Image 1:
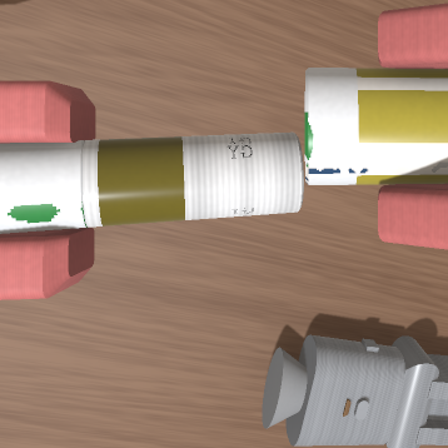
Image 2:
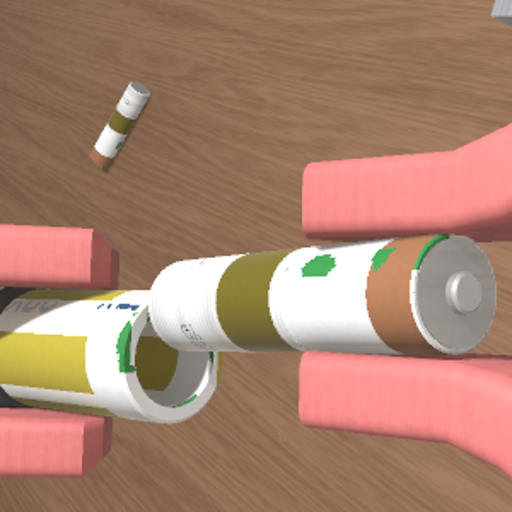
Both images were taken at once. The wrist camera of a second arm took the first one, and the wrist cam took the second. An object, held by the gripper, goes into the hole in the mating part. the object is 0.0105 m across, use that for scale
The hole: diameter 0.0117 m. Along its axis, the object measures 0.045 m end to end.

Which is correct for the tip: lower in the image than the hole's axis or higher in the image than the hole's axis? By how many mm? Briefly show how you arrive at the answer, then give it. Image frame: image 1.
Tip at (298, 172), hole at (305, 126)
Gap along the axis ≈ 1.0 mm
Pushed straight in, it lands at (305, 171)
Its miss has a component of 45.6 px down in the image
Scale that way ≈ 7.63 px/mm
Offset = 45.6 / 7.63 = 6.0 mm
Final answer: lower, 6.0 mm

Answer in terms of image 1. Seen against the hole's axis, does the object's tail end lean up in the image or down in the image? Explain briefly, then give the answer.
Tip at (298, 172)
30 mm back along its center line: (42, 186)
If it were straight, that would be at (53, 174)
The difference has a component of 10.1 px down in the image
At about 8.24 px/mm, that's 10.1 / 8.24 = 1.2 mm
Its tail end leans asin(1.2 / 30) = 2° that way, so its tip points up in the image
Final answer: down

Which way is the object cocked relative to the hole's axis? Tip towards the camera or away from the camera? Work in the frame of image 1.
away

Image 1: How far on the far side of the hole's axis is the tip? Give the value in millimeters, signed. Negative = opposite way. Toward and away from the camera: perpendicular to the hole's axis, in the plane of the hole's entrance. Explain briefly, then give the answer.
Image 1: tip at (298, 172), hole at (305, 126)
Image 2: tip at (187, 305), hole at (175, 357)
Let g be the gap along the axis, d the offset away from image 1's camera, and s the offset downward in image 1
s ≈ 6.0 mm
In image 1 it looks 1.0 mm out along the axis: 1.0 g - 0.01 d = 1.0
In image 2 it looks 0.8 mm out along the axis: 0.65 g + 0.76 d - 0.07 s = 0.8
Solving: g = 1.0 mm, d = 0.7 mm
Final answer: 0.7
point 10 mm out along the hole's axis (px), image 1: (226, 126)
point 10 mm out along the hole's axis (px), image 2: (235, 361)
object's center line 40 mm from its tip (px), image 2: (426, 294)
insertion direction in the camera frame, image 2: [-0.80, -0.02, 0.60]
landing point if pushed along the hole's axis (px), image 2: (181, 305)

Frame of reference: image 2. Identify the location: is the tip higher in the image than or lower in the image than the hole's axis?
higher

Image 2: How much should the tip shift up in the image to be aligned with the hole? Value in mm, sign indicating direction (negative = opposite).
-6.0
